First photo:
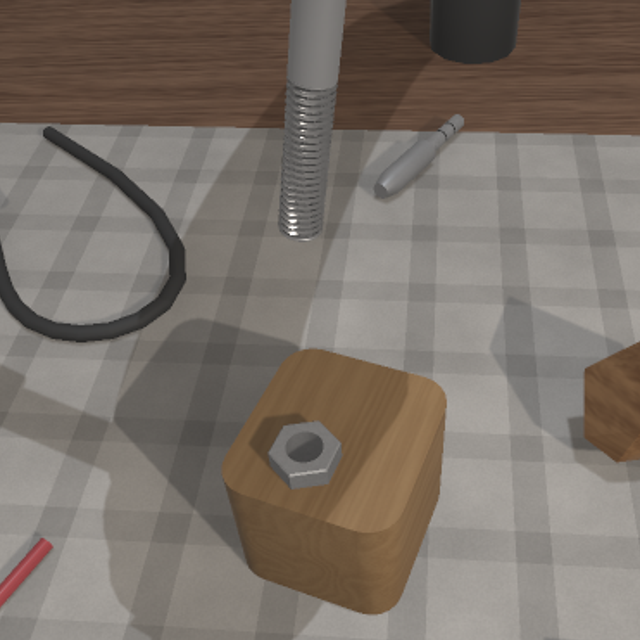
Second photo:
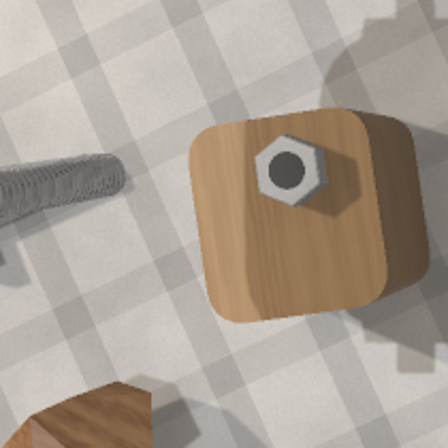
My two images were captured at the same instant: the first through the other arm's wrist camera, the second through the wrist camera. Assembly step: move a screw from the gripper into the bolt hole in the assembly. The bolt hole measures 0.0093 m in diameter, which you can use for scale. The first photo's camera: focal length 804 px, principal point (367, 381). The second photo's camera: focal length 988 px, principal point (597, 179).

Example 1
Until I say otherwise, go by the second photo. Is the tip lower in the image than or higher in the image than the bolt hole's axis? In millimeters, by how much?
0.5 mm lower

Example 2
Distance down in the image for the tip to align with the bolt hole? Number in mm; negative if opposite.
-0.5

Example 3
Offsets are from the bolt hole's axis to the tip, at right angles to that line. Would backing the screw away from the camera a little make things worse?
Yes

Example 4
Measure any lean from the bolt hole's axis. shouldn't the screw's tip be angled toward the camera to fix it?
no

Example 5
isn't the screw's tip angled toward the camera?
yes

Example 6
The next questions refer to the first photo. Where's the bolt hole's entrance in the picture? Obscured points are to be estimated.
(304, 446)

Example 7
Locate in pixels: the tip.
(300, 229)

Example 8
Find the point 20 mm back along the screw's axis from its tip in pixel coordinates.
(308, 127)

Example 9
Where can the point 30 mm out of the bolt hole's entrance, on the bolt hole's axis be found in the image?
(292, 363)

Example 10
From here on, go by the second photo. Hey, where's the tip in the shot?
(107, 174)

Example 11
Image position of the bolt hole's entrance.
(286, 170)

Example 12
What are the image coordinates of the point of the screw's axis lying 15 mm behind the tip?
(45, 184)

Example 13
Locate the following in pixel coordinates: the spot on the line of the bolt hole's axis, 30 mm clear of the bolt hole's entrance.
(231, 170)

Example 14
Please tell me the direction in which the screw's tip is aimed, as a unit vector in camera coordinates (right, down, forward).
[0.19, -0.11, 0.97]

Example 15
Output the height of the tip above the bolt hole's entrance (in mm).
67.4

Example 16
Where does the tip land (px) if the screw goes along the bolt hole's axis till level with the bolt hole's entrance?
(265, 172)

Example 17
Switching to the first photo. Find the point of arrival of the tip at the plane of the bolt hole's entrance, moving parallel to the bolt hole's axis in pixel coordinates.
(324, 453)

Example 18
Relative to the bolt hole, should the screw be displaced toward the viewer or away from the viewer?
Away from the viewer
